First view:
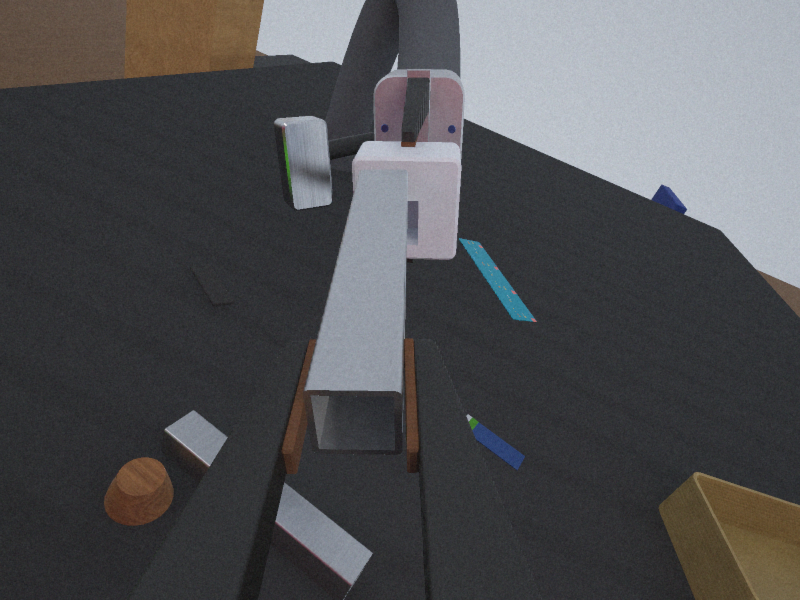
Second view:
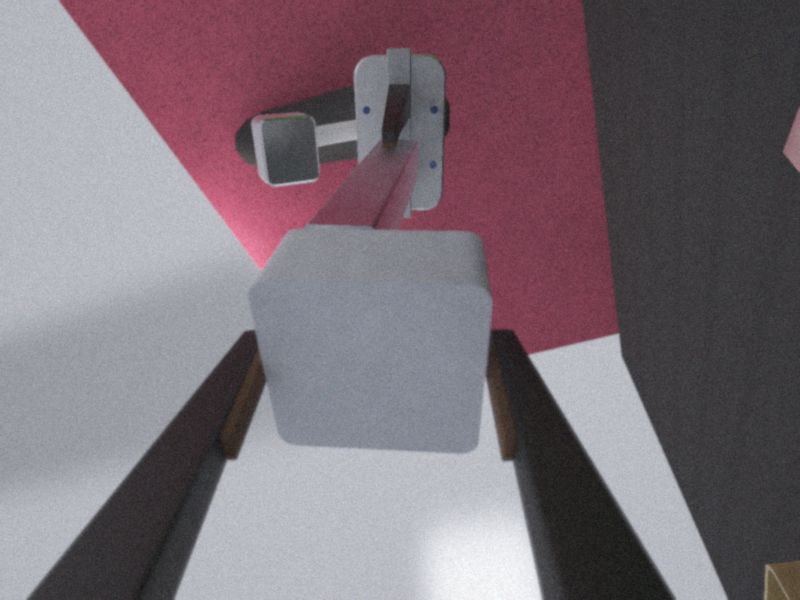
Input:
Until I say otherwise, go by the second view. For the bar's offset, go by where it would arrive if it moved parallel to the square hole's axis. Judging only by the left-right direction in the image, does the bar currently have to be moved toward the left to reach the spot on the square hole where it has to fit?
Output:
No
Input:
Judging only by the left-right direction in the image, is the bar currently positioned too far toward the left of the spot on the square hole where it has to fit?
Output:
Yes
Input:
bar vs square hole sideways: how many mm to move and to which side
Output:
19.6 mm, right
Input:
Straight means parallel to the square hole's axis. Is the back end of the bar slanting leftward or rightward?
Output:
It slants rightward.
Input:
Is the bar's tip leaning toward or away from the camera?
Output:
It's leaning toward the camera.
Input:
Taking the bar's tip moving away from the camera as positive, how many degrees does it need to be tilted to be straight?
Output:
2°
